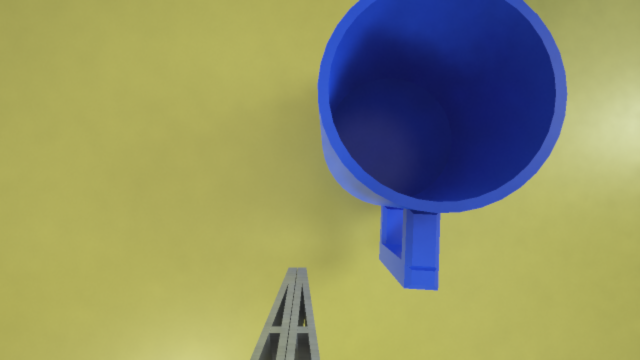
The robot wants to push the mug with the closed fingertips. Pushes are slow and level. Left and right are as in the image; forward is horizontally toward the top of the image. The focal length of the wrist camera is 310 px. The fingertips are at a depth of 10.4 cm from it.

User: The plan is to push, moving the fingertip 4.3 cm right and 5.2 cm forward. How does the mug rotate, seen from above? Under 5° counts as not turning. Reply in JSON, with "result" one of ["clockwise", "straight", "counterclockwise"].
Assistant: {"result": "straight"}
